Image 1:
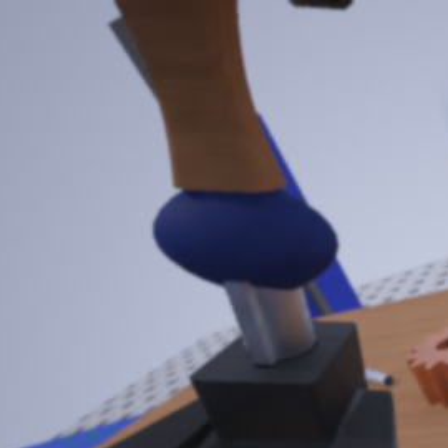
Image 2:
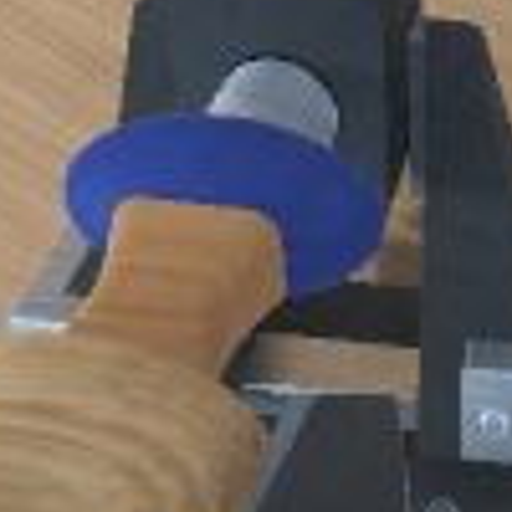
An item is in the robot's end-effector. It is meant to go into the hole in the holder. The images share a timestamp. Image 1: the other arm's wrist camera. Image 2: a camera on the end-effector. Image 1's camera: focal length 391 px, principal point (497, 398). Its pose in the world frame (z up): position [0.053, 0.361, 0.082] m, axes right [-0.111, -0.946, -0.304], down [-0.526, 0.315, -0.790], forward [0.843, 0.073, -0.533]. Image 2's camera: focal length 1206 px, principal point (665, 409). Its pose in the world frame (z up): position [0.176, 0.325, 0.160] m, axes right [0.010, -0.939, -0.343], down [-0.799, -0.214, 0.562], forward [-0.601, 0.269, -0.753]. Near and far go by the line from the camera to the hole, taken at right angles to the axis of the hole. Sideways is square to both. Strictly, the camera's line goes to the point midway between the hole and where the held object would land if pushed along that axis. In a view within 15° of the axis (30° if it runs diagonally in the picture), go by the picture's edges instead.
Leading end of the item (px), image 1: (282, 346)
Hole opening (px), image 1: (283, 346)
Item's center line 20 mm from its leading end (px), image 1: (249, 236)
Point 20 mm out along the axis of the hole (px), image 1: (248, 237)
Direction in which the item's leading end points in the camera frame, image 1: [-0.04, 0.82, 0.57]
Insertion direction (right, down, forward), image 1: [-0.03, 0.82, 0.57]
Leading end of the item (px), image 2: (281, 111)
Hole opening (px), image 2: (281, 109)
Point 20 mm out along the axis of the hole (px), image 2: (225, 209)
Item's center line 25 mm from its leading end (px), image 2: (209, 241)
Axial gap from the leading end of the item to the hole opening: 0.2 mm
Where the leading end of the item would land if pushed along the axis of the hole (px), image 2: (281, 110)
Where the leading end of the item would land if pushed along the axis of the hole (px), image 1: (283, 347)

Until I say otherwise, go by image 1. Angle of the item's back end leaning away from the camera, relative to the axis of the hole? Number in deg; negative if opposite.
0
